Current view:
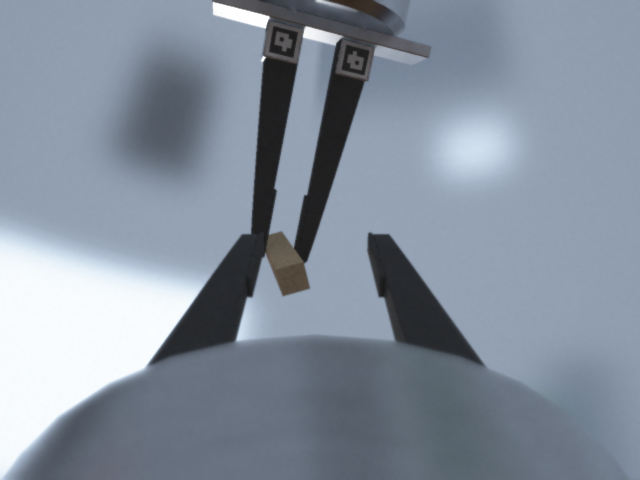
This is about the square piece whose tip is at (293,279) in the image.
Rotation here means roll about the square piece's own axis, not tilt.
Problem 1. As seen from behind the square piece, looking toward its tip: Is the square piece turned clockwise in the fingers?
Yes
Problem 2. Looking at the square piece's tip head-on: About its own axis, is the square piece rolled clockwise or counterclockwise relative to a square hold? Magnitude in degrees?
Counterclockwise, 25 degrees
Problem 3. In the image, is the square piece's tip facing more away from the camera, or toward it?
Toward
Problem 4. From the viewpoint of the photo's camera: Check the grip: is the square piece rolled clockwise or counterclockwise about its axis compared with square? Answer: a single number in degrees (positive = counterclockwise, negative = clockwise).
25
